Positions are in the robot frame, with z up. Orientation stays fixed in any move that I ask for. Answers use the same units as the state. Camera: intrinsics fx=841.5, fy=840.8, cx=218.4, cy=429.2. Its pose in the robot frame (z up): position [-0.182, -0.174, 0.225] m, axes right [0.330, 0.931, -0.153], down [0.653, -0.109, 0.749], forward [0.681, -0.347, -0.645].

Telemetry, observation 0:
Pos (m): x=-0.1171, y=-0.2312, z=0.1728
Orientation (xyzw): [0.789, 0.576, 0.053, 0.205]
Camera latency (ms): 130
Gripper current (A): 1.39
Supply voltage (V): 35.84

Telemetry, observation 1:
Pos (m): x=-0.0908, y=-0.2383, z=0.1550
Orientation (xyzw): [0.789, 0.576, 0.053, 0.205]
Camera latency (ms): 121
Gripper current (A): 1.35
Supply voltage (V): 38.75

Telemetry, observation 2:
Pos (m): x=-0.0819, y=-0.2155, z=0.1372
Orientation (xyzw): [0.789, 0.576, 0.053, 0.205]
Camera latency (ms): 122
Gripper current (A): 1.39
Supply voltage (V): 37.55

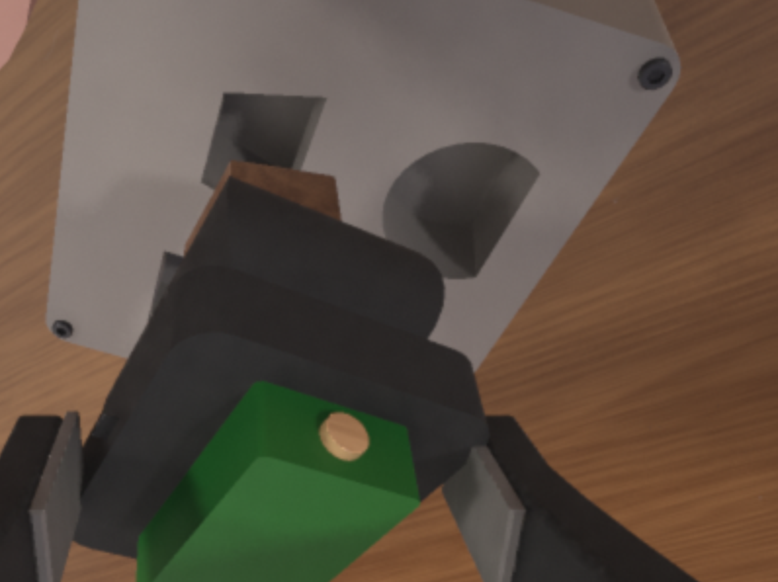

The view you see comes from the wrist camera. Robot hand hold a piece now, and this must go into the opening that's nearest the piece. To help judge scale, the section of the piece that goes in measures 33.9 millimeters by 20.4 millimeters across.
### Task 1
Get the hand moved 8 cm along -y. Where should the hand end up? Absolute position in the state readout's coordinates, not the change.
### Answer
x=-0.0819, y=-0.2955, z=0.1372
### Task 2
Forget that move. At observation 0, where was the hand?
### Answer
x=-0.1171, y=-0.2312, z=0.1728
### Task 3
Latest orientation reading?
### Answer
[0.789, 0.576, 0.053, 0.205]
